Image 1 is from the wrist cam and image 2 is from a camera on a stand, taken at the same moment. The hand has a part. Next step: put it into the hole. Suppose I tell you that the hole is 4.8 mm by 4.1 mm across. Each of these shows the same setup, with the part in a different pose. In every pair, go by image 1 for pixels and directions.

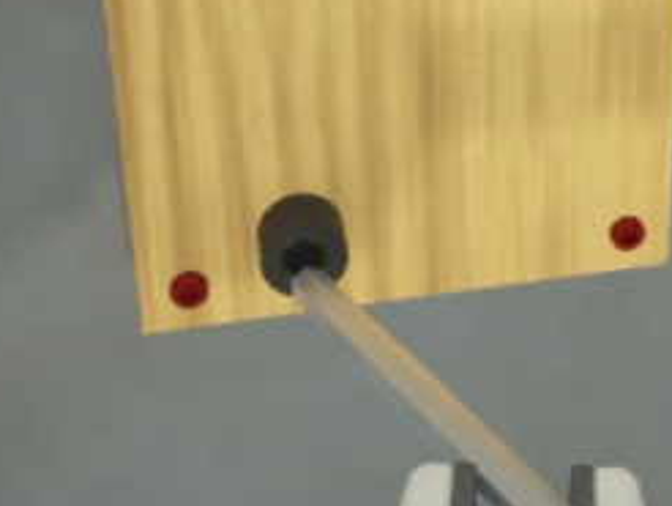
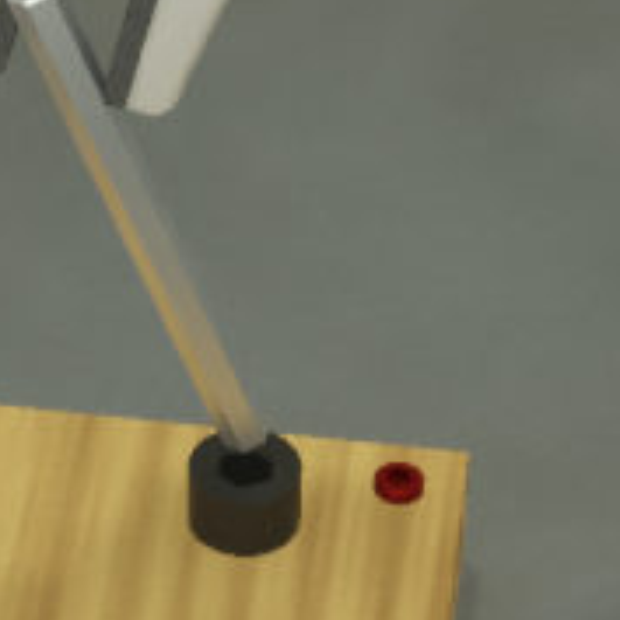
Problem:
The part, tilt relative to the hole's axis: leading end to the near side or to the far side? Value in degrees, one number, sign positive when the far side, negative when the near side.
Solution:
10

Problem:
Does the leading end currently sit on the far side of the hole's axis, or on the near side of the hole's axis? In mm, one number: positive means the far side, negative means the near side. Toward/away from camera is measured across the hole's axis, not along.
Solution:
2

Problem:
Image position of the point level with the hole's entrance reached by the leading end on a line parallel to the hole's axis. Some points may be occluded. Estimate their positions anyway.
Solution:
[306, 274]

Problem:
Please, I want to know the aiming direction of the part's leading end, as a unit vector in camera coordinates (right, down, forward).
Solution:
[-0.51, -0.17, 0.84]

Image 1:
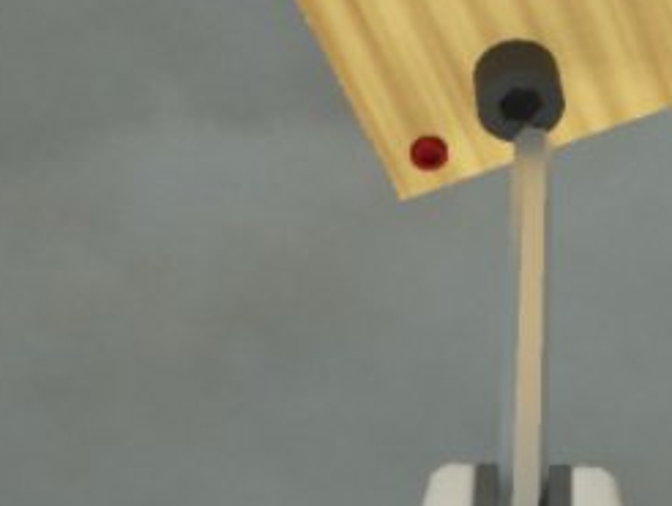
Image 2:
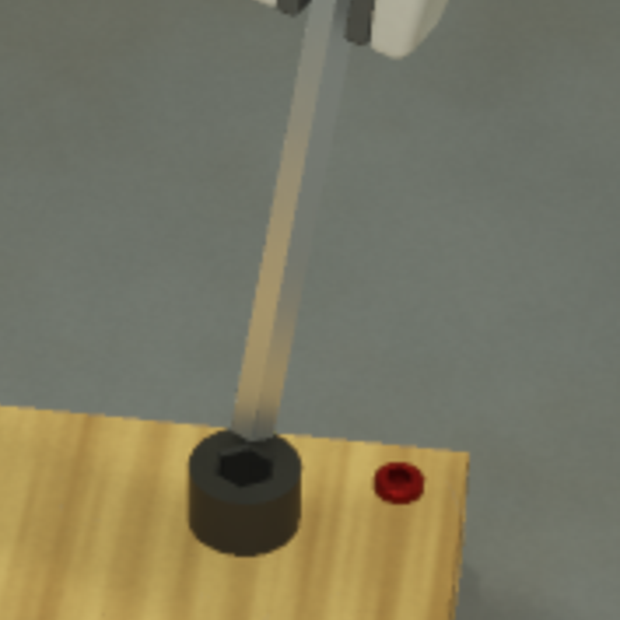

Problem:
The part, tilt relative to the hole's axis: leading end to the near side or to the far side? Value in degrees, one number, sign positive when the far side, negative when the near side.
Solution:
-1

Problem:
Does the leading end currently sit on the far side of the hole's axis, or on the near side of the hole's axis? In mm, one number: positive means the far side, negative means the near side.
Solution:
4

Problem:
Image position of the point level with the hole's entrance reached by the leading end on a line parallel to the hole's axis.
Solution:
[532, 135]

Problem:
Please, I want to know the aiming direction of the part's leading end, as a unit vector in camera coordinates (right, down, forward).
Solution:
[0.00, -0.52, 0.85]

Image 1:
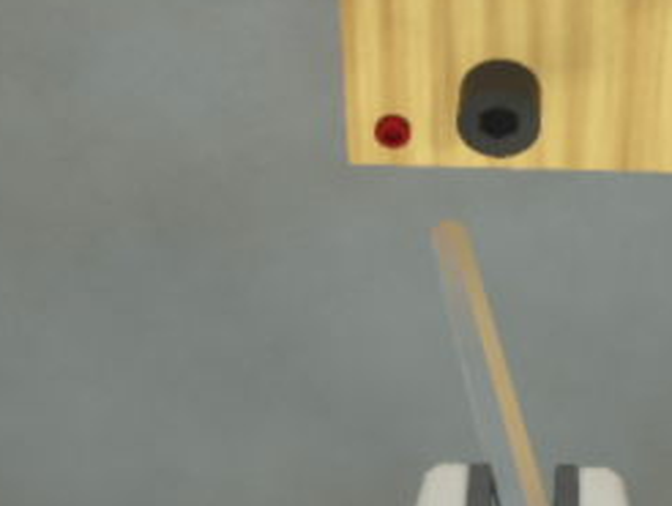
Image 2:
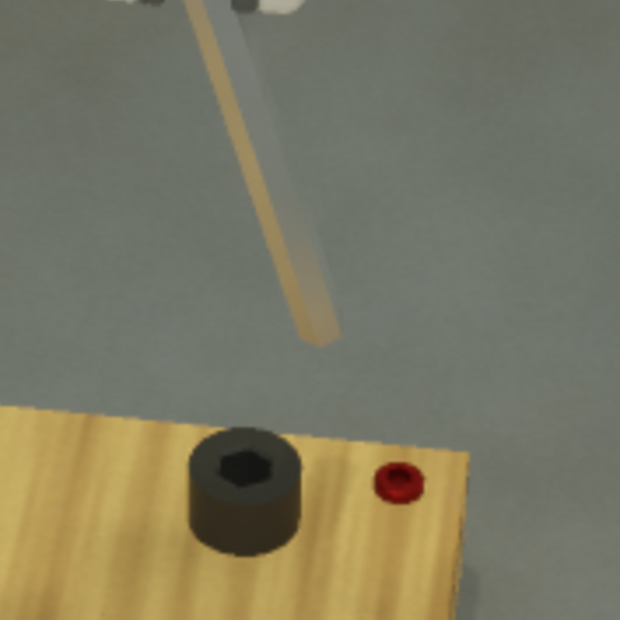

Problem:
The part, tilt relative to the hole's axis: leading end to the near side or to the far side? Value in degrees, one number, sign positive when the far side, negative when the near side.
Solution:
16

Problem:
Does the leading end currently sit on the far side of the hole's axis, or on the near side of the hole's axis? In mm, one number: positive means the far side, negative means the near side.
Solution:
10

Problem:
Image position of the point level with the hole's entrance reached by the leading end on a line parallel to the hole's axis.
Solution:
[452, 188]

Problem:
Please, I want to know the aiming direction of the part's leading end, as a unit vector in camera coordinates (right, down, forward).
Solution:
[-0.20, -0.27, 0.94]

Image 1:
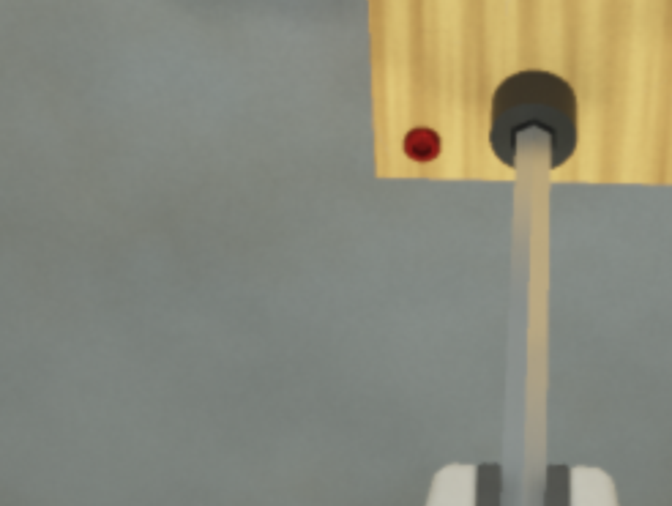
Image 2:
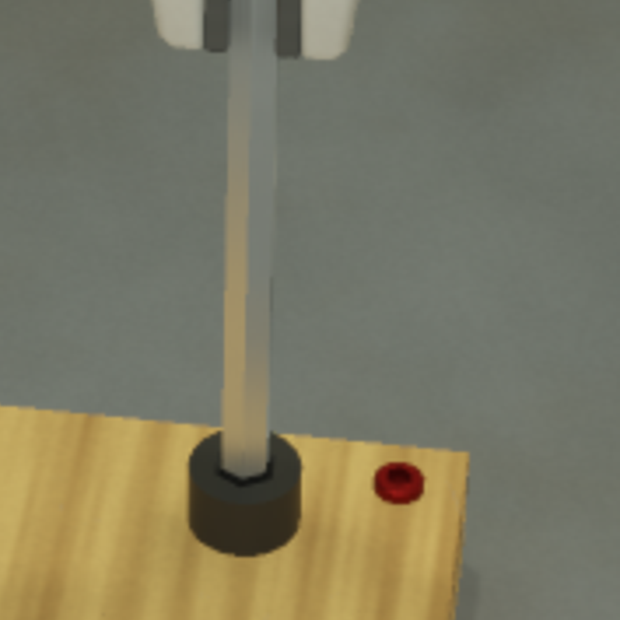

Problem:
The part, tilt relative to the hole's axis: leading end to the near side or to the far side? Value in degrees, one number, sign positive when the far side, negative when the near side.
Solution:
0

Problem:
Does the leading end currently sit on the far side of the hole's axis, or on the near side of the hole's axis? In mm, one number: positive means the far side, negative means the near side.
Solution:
0

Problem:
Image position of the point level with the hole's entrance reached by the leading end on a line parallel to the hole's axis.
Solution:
[533, 138]

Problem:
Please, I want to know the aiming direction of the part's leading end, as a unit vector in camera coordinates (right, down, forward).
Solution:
[0.00, -0.52, 0.85]
